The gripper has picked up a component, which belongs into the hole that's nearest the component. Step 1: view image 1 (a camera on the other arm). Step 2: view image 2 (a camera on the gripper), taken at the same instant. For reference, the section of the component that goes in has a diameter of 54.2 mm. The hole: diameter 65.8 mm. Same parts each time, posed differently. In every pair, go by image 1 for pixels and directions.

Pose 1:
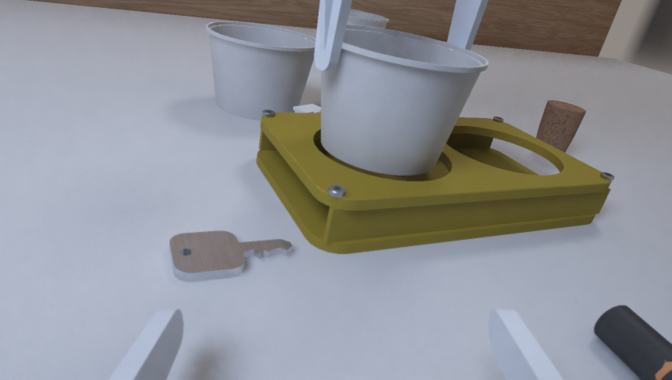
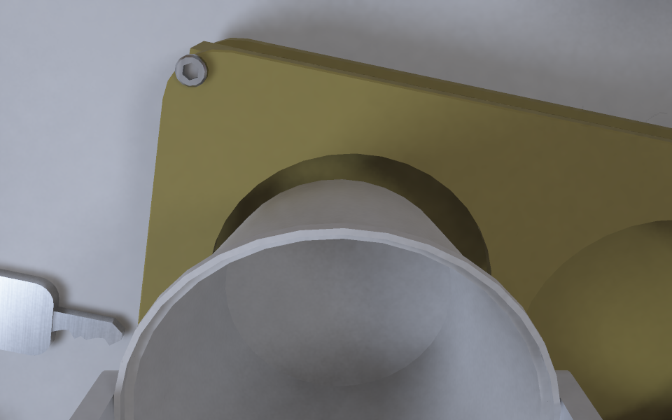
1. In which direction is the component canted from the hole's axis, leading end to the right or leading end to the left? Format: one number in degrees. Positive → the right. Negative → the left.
0

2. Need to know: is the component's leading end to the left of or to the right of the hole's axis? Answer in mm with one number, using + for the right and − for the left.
-2.0

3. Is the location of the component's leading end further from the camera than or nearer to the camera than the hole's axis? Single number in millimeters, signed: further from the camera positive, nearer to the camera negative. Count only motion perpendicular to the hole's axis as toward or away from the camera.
-1.8

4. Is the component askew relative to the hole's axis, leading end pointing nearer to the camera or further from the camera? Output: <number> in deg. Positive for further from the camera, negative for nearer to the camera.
0
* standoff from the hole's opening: 0.4 mm

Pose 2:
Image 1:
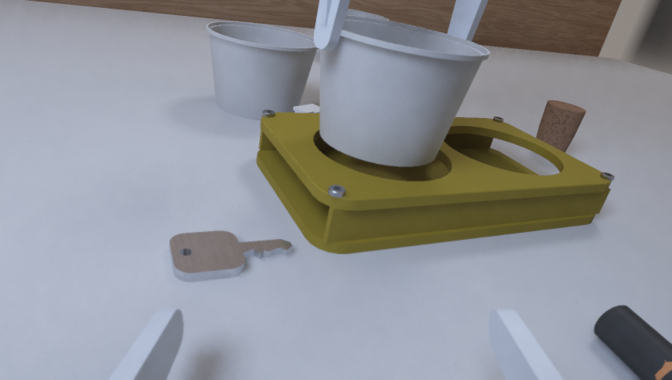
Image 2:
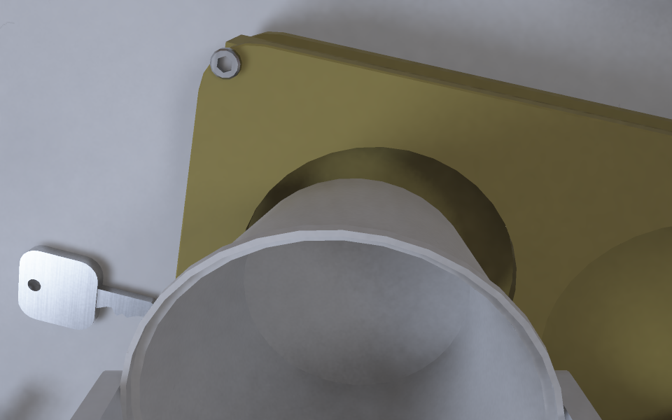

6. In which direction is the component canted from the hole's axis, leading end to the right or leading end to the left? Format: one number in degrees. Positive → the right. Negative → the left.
0

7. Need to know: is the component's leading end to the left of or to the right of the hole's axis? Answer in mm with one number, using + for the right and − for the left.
-3.0

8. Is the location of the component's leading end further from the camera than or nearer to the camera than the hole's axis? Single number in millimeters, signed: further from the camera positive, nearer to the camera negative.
-3.2

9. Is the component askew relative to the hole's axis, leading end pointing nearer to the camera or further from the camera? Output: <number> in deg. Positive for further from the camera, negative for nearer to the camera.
0
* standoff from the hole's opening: 4.6 mm

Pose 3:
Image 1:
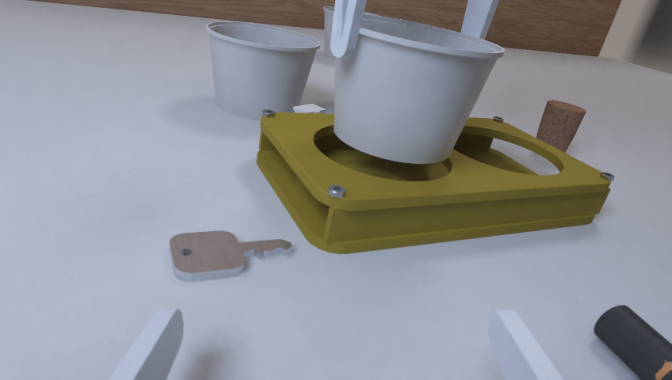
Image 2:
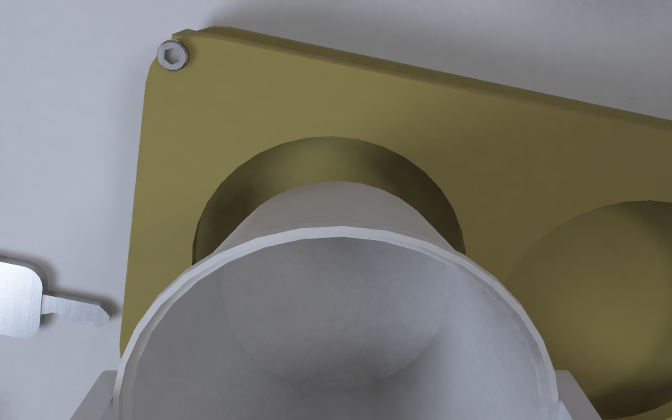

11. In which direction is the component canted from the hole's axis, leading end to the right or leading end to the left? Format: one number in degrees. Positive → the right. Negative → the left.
0

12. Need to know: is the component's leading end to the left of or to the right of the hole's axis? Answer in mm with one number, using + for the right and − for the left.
+3.0

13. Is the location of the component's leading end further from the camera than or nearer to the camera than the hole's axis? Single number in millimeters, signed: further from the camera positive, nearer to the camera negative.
-0.7

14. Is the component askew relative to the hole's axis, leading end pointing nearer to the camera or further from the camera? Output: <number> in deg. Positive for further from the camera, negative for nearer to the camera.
0
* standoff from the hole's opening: 6.2 mm
